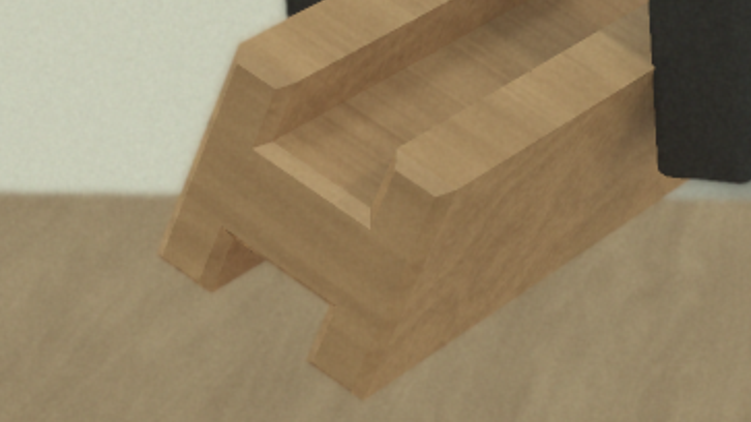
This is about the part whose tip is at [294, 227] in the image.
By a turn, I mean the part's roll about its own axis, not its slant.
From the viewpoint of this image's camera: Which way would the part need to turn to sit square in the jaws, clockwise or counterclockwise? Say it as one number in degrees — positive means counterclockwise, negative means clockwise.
28
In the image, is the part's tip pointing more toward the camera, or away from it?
Toward
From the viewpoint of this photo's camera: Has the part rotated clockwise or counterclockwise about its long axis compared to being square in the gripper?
Clockwise
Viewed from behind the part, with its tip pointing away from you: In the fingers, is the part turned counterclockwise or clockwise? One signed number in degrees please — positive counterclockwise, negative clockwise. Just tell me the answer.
28
